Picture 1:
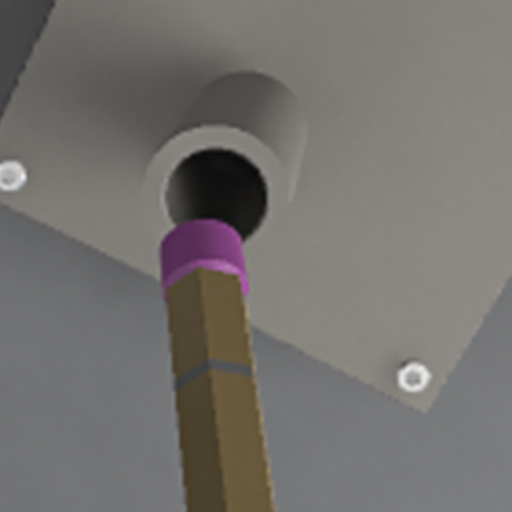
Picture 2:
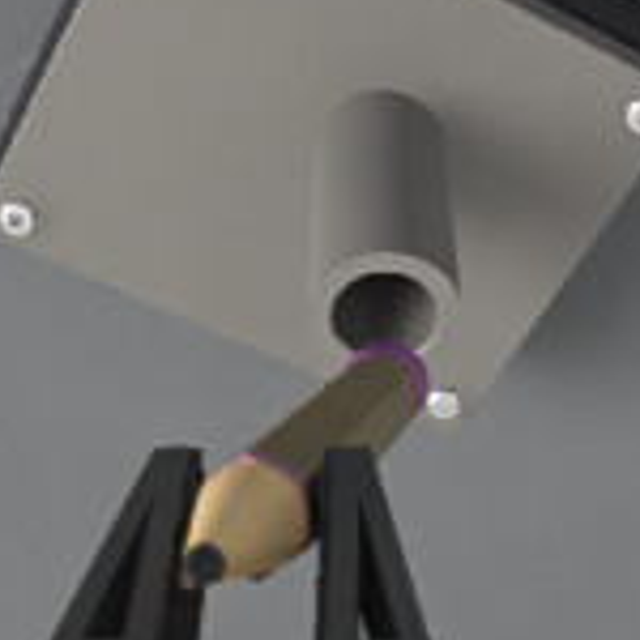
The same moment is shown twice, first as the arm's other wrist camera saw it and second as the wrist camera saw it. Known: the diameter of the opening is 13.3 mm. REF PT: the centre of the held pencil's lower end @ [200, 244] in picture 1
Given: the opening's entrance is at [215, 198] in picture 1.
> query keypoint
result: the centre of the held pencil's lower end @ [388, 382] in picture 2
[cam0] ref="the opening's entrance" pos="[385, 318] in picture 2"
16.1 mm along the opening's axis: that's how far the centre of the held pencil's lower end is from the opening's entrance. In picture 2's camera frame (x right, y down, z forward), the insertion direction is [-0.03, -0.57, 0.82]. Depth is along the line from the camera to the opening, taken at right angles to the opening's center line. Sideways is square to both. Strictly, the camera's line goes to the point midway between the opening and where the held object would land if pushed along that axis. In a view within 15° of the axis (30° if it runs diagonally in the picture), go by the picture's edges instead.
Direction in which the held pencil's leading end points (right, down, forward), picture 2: [0.13, -0.13, 0.98]
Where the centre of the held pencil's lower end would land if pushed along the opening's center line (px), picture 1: [214, 211]
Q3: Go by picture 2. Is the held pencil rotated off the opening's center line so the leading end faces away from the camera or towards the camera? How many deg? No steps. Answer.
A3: Away, 28°
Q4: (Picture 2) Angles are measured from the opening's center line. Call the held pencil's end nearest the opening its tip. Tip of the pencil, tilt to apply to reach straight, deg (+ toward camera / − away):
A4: 28°
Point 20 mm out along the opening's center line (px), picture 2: [387, 414]
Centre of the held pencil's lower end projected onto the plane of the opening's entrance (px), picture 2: [386, 306]
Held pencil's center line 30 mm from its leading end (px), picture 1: [222, 436]
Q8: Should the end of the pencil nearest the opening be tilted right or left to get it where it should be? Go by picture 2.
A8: left
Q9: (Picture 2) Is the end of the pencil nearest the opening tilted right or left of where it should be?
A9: right
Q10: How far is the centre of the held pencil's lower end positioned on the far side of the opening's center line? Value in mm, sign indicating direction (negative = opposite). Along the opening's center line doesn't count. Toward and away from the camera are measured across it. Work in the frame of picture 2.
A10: -1.7
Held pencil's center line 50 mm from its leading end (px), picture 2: [305, 464]
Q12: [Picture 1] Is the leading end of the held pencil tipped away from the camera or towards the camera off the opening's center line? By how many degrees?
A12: Towards, 22°
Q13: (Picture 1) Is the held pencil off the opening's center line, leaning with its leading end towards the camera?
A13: Yes
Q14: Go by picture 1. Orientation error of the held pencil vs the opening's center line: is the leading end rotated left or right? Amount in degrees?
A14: Left, 20°
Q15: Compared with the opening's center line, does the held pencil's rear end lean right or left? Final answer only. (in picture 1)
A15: Right
